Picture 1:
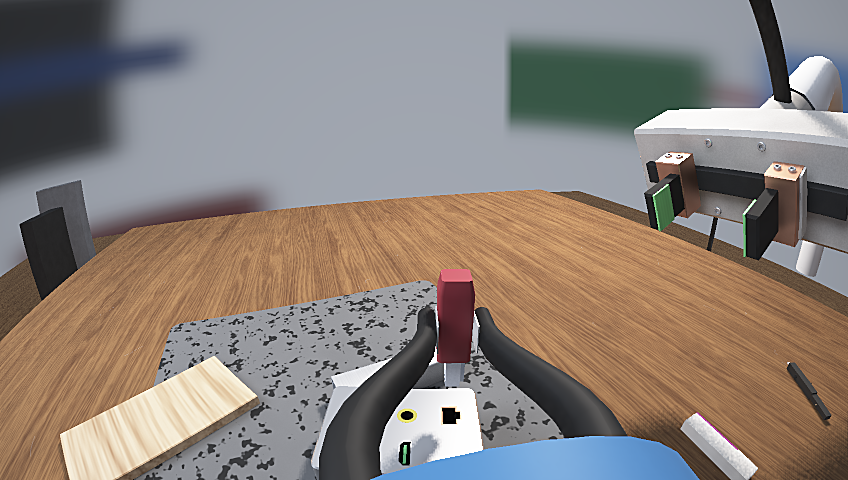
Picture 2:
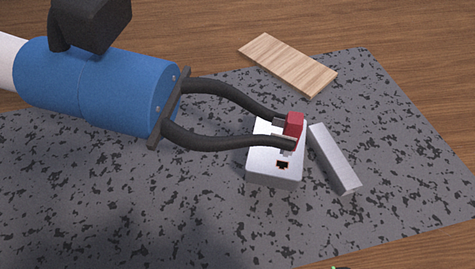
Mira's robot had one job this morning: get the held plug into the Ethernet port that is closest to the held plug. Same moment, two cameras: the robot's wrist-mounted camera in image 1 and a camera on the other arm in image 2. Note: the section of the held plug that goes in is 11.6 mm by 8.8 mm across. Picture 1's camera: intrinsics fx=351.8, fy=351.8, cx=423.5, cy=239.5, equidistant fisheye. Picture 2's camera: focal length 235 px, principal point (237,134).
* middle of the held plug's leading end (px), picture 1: (451,378)
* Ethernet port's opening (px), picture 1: (449,415)
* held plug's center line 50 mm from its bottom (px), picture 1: (455,284)
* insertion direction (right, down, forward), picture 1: [0.00, 0.95, 0.33]
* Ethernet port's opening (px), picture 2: (282,164)
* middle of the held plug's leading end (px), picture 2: (285,152)
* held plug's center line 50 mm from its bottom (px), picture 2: (294,121)
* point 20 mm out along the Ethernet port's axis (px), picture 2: (284,155)
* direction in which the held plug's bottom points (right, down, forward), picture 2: [0.03, 0.55, 0.84]
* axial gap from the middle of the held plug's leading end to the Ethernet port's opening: 26.2 mm
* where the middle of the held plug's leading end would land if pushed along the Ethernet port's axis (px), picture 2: (282,164)
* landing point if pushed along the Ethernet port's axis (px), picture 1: (449,415)
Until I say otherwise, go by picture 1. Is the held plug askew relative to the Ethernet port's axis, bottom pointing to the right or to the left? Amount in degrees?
0°
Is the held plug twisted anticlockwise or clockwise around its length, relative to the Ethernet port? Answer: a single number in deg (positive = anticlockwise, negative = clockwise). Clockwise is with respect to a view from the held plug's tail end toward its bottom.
0
